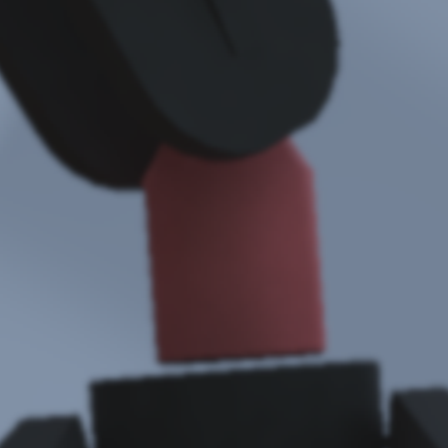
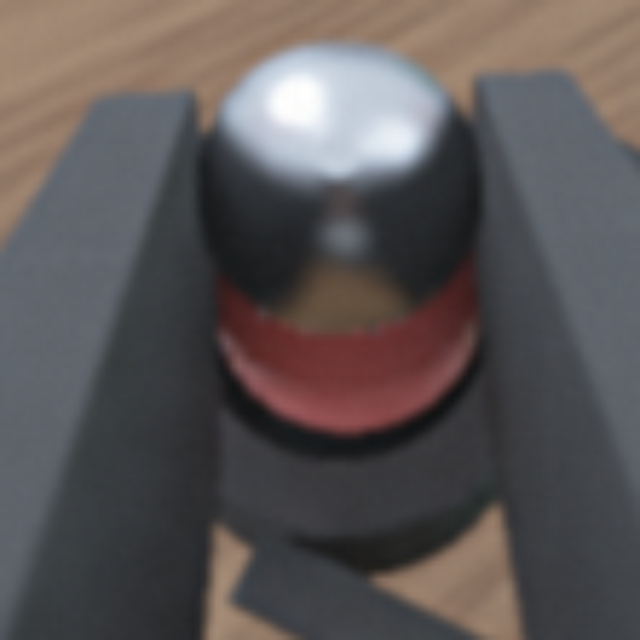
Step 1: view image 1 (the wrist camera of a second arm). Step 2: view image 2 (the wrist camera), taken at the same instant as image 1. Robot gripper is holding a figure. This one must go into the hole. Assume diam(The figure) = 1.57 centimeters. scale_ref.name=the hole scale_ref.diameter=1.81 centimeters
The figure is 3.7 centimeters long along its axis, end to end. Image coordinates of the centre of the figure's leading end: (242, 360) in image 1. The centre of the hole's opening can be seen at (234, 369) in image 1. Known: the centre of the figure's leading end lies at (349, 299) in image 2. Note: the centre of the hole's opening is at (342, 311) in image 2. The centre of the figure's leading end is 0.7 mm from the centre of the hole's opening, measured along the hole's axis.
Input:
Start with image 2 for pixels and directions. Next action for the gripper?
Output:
It's lined up and straight, so slide it straight in.
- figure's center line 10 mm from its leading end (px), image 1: (234, 252)
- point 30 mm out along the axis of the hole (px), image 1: (210, 43)
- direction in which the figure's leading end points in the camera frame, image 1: [0.07, 1.00, 0.00]
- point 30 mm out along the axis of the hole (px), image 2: (331, 204)
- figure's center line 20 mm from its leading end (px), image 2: (344, 231)
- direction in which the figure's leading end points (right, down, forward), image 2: [-0.07, 0.27, 0.96]
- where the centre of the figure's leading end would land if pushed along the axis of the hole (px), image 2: (350, 301)
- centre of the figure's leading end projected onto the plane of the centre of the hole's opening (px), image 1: (242, 368)
